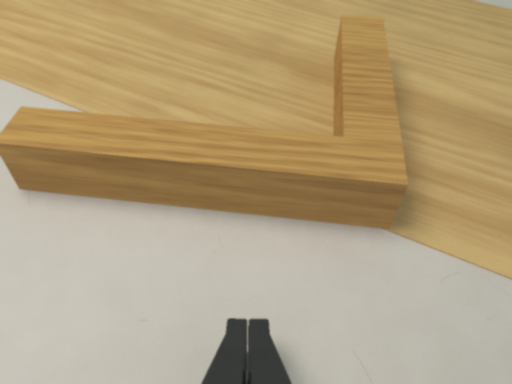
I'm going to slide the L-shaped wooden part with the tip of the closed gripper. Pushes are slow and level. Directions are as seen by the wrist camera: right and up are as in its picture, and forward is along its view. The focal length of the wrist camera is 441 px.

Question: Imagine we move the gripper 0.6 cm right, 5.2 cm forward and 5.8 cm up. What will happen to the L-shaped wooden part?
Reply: It slides along with almost no turn.
